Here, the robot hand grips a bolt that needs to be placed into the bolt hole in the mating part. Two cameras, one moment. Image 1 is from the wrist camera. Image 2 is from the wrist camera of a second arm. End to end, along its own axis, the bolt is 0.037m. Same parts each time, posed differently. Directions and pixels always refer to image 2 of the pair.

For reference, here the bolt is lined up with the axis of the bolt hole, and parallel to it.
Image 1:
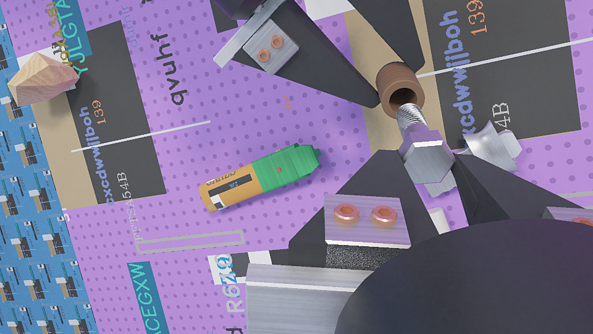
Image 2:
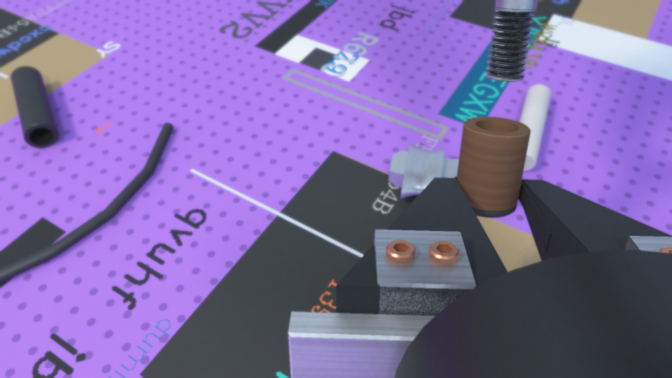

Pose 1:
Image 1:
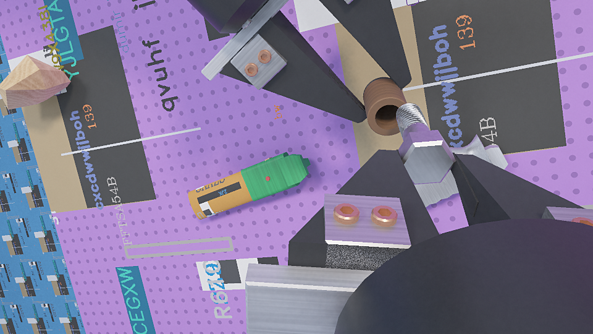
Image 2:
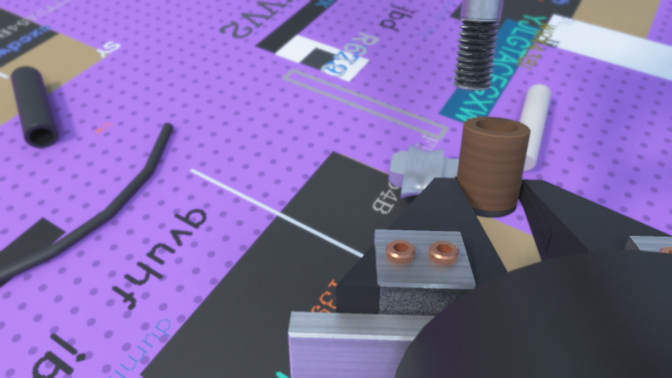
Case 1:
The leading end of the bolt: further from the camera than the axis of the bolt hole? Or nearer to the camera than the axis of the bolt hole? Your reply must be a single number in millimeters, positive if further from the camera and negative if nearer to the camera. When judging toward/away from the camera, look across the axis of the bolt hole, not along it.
-2.9
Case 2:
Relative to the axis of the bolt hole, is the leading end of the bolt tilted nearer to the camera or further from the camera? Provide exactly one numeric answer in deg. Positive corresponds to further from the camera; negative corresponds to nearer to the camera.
0
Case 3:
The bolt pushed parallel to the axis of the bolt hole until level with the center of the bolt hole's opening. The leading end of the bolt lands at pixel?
(466, 125)
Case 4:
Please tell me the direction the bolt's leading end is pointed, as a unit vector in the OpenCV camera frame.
[-0.02, 0.91, 0.41]

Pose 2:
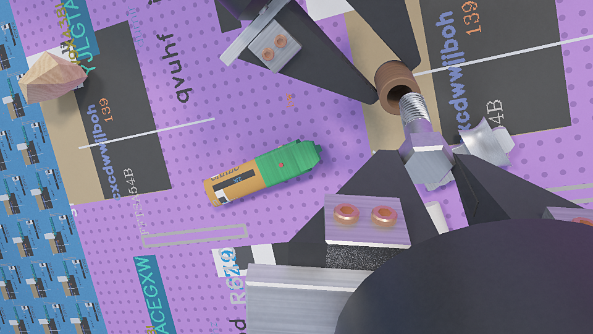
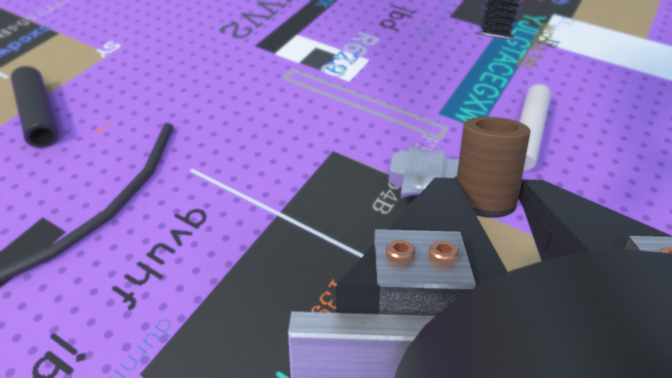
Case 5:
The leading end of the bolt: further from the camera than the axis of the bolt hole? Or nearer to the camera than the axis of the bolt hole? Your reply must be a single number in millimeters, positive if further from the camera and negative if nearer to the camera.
-6.8
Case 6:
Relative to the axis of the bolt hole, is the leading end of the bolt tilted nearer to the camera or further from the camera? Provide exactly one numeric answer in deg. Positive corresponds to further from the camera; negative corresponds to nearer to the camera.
-8
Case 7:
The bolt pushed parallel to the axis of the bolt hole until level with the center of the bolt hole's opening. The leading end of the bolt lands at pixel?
(480, 131)
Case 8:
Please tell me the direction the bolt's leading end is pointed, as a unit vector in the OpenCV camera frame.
[-0.15, 0.94, 0.32]
